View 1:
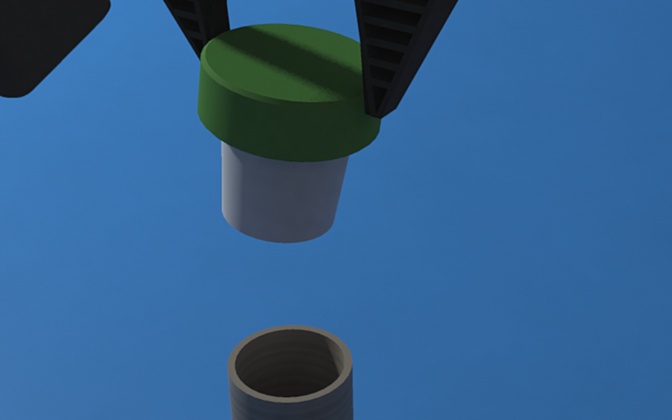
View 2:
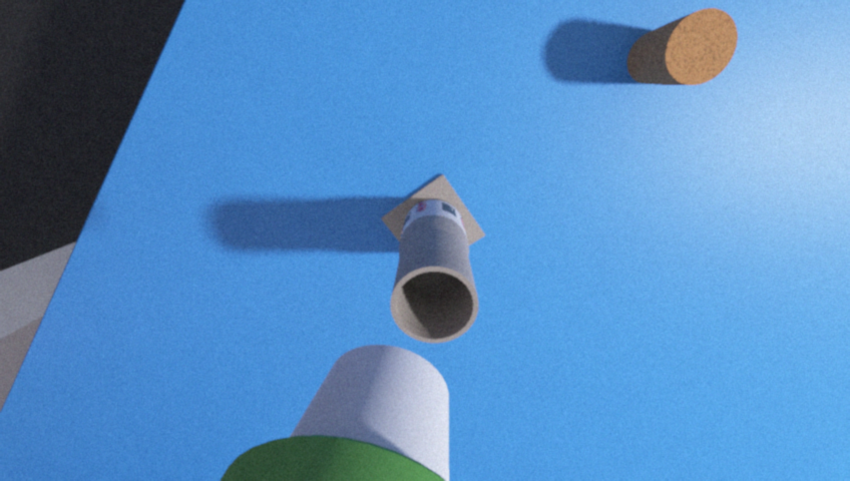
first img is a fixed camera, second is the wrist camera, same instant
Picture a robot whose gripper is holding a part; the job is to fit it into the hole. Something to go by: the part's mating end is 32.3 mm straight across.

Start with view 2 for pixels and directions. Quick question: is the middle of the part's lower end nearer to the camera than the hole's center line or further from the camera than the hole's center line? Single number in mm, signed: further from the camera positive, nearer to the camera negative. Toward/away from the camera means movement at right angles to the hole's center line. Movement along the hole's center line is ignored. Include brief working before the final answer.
View 2: leading end at [387, 392], hole at [434, 306]
View 1: leading end at [278, 211], hole at [289, 362]
Let g be the gap along the axis, d the offset away from view 2's camera, and s the offset to the right in view 2
s ≈ -12.5 mm
In view 2 it looks 20.0 mm out along the axis: 0.52 g + 0.85 d + 0.07 s = 20.0
In view 1 it looks 38.4 mm out along the axis: 0.79 g + 0.44 d + 0.43 s = 38.4
Solving: g = 63.3 mm, d = -14.2 mm
Answer: -14.2
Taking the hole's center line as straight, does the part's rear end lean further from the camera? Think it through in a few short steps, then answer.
Leading end at [387, 392]
10 mm back along its center line: [377, 429]
If it were straight, that would be at [382, 427]
The difference has a component of 3.0 px further from the camera
At about 3.49 px/mm, that's 3.0 / 3.49 = 0.9 mm
Its rear end leans asin(0.9 / 10) = 5° that way, so its leading end points nearer to the camera
Answer: yes
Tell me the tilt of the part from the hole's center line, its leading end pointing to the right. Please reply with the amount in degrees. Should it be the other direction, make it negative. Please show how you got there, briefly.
Leading end at [387, 392]
10 mm back along its center line: [377, 429]
If it were straight, that would be at [382, 427]
The difference has a component of 5.1 px to the left
At about 4.7 px/mm, that's 5.1 / 4.7 = 1.1 mm
Its rear end leans asin(1.1 / 10) = 6° that way, so its leading end points to the right
Answer: 6
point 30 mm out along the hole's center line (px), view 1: [285, 278]
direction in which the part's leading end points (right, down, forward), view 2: [0.13, -0.43, 0.89]
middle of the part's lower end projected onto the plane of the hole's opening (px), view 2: [405, 273]
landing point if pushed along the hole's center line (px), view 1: [288, 404]
